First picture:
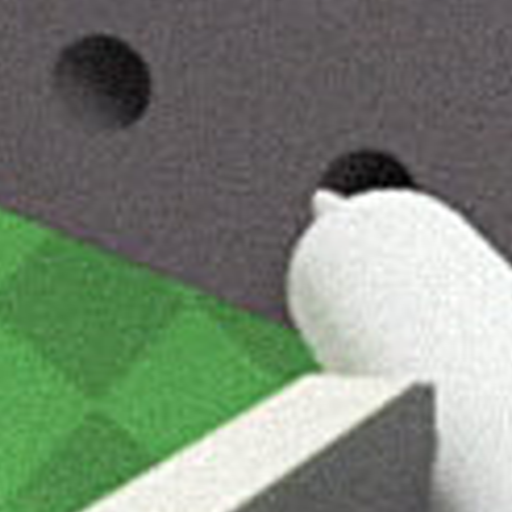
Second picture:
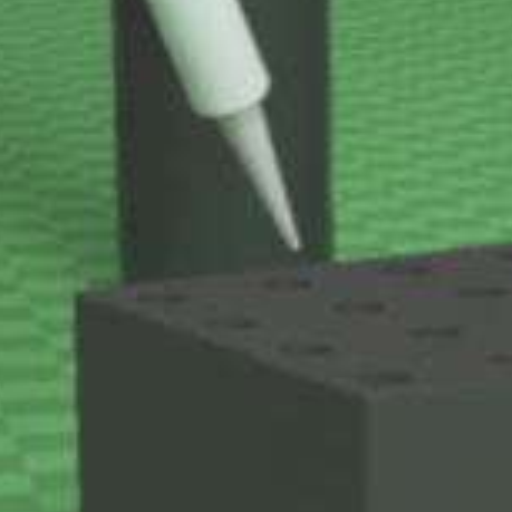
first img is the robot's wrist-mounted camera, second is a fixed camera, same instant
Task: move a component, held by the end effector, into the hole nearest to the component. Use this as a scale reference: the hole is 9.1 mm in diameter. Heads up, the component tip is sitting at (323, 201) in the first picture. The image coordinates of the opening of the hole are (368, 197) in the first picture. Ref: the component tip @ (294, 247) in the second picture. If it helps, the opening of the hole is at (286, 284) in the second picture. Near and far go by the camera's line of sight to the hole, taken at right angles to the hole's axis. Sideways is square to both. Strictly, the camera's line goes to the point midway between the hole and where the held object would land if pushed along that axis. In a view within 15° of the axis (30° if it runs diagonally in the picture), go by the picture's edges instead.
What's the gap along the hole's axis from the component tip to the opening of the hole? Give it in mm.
7 mm
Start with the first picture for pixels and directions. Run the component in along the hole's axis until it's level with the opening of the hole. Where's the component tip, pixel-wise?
(351, 189)
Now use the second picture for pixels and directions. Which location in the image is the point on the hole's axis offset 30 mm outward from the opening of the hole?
(284, 121)
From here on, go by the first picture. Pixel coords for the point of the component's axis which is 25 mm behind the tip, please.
(368, 259)
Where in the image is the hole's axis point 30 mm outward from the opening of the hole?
(230, 257)
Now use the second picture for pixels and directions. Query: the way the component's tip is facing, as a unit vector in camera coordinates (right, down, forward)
[0.22, 0.78, 0.59]
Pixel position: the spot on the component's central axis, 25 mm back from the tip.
(248, 135)
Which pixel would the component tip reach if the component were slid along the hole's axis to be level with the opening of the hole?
(294, 283)
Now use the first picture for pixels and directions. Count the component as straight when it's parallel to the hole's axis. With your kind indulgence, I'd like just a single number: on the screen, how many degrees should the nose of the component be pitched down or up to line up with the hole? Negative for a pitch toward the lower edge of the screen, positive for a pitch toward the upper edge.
-13°
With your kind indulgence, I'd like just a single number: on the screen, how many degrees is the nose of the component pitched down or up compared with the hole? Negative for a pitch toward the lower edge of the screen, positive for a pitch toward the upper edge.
+13°
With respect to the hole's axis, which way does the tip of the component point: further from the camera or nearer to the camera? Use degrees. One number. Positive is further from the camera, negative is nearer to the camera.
25
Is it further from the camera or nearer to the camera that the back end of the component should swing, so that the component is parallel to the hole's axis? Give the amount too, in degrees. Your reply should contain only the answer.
25 degrees further
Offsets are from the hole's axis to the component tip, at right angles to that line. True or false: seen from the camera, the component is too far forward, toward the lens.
False
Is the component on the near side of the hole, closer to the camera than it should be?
No
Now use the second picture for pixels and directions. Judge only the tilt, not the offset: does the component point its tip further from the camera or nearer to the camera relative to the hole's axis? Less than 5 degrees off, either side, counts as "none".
further
